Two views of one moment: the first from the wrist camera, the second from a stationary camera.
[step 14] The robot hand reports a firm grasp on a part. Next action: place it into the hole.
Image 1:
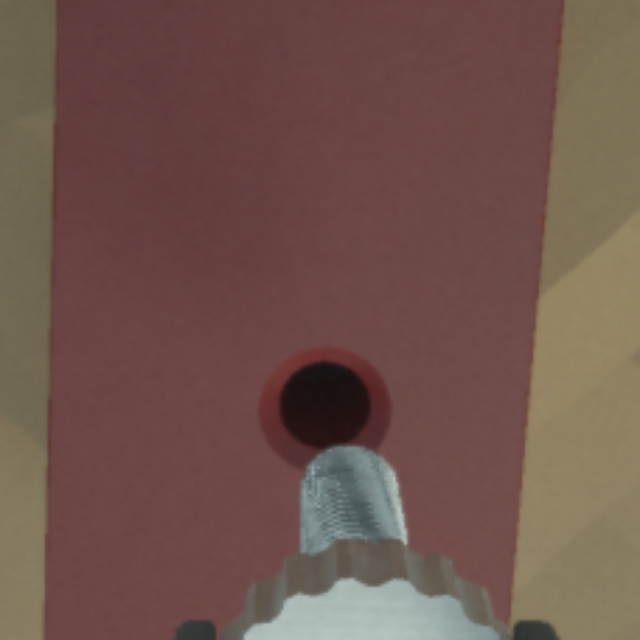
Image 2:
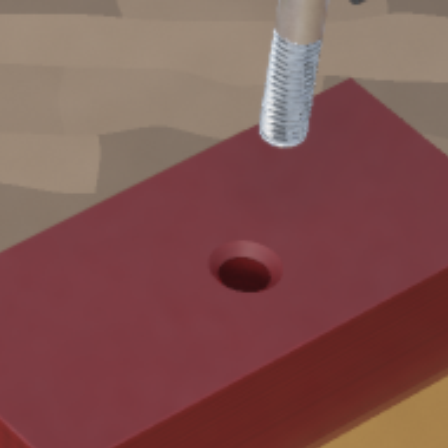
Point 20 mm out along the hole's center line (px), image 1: [329, 479]
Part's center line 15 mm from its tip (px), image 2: [293, 60]
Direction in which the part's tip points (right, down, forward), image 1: [0.00, -0.28, 0.96]
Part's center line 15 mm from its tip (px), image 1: [354, 556]
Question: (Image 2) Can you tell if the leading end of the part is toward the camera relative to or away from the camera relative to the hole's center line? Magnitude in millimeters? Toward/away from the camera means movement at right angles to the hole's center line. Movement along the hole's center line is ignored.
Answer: 1 mm away
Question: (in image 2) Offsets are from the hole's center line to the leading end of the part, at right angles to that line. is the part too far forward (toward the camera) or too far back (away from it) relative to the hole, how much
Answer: too far back, 1 mm
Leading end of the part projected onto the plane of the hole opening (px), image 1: [338, 387]
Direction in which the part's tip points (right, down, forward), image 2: [-0.12, 0.66, 0.75]
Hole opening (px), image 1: [325, 411]
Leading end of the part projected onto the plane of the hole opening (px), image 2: [261, 265]
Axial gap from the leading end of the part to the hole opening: 29 mm
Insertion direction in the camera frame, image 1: [0.00, -0.28, 0.96]
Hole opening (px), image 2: [245, 266]
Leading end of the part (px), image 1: [348, 489]
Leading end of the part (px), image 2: [282, 132]
